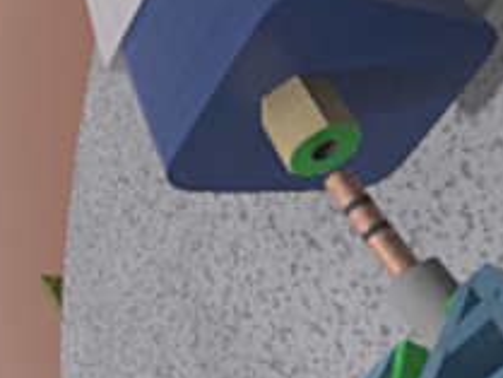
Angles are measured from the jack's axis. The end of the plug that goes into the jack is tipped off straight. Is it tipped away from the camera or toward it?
toward
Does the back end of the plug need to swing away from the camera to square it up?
No
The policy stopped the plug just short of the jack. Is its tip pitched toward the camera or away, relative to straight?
Its tip is pitched toward the camera.
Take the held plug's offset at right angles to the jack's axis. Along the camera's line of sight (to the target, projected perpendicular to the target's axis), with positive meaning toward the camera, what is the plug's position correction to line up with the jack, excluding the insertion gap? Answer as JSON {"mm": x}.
{"mm": 1.3}
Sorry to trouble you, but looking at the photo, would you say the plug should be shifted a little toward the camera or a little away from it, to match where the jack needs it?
toward
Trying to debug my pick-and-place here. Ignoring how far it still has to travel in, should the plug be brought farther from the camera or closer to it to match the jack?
Closer
